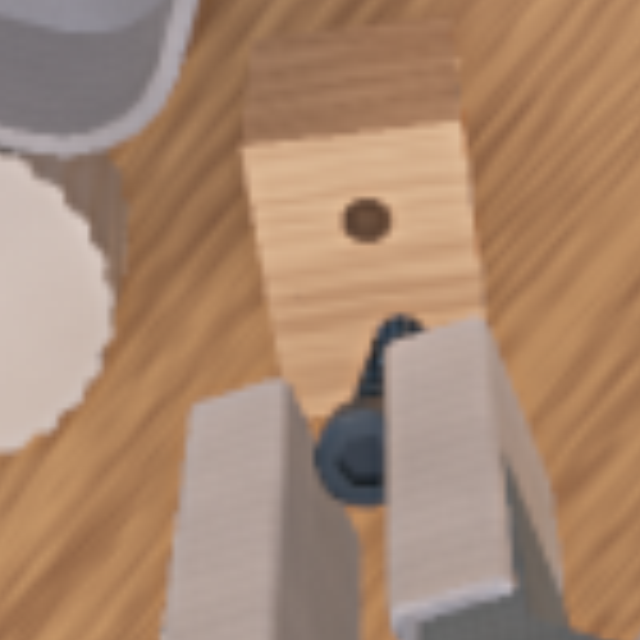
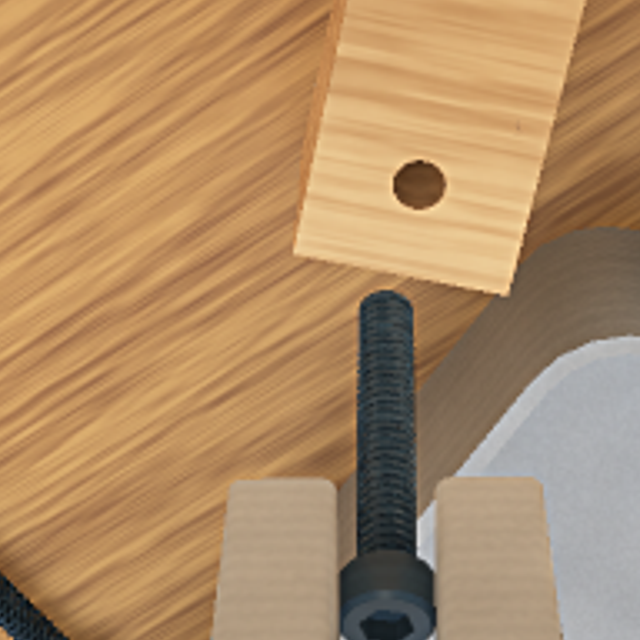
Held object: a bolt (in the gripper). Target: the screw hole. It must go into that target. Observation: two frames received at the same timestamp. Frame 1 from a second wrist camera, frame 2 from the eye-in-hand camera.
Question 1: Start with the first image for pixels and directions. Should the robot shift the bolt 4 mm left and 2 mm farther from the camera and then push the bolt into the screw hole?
Not yet. Swing the bolt's tail end 5 degrees right and 16 degrees farther from the camera, pivoting on its tip. Then make that move, and slide it straight in.
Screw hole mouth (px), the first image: (367, 220)
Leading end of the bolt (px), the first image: (401, 339)
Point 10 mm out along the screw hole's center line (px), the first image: (367, 260)
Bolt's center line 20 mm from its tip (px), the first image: (385, 390)
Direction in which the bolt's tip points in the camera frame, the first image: [0.05, -0.19, 0.98]
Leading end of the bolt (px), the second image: (385, 308)
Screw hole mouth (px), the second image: (419, 185)
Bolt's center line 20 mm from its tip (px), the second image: (386, 445)
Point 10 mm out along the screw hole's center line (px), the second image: (420, 219)
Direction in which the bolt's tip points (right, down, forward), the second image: [-0.04, -0.69, 0.73]
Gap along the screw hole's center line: 32 mm
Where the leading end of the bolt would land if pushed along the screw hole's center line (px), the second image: (385, 191)
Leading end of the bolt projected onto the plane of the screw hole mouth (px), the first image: (396, 205)

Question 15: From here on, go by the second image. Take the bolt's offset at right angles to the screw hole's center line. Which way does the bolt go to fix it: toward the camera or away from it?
Toward the camera, 1 mm.

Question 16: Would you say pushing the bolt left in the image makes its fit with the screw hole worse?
Yes

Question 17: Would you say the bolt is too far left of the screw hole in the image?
Yes
